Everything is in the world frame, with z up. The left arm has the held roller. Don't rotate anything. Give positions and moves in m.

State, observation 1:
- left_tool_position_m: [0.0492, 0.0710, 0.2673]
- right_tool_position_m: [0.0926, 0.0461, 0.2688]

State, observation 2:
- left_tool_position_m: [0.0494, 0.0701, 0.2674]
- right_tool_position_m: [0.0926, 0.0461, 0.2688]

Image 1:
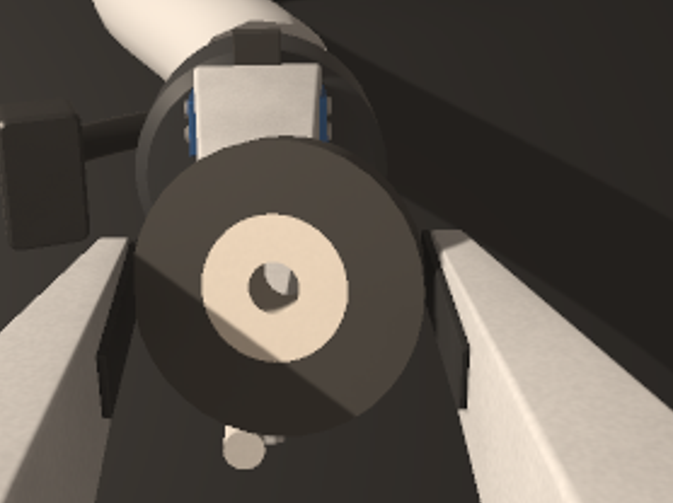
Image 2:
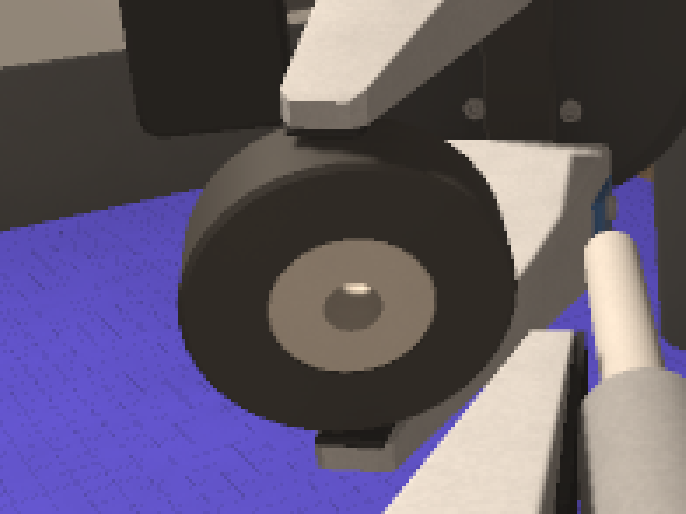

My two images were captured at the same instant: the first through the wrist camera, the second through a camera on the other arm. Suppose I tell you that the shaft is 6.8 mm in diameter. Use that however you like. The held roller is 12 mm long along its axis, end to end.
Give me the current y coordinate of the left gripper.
0.0701

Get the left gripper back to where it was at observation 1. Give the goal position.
[0.0492, 0.0710, 0.2673]
